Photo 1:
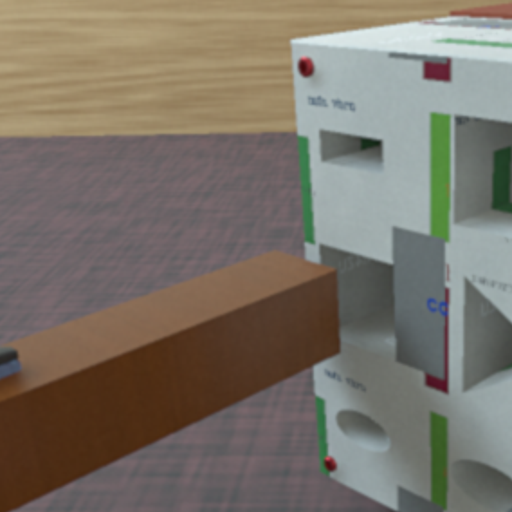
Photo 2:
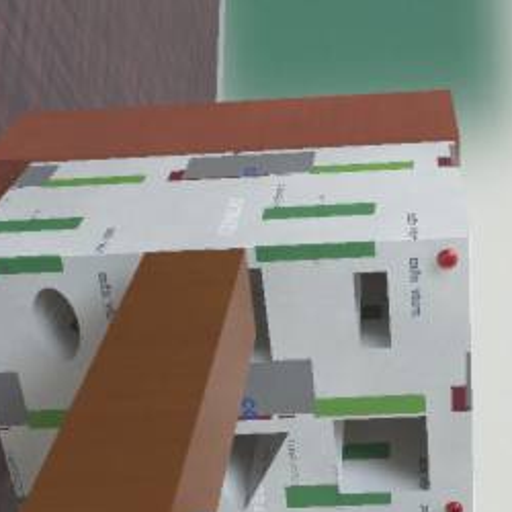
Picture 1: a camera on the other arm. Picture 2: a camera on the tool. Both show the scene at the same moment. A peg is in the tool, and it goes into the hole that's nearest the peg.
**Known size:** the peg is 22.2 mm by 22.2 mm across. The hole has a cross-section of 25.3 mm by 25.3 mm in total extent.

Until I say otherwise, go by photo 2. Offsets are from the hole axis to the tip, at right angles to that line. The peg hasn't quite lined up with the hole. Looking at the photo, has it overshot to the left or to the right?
It has overshot to the left.
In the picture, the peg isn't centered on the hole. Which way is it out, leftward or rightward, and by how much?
Leftward, 4.2 mm
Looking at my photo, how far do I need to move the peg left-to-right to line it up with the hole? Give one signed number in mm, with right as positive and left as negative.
+4.2 mm
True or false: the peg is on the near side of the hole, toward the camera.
True
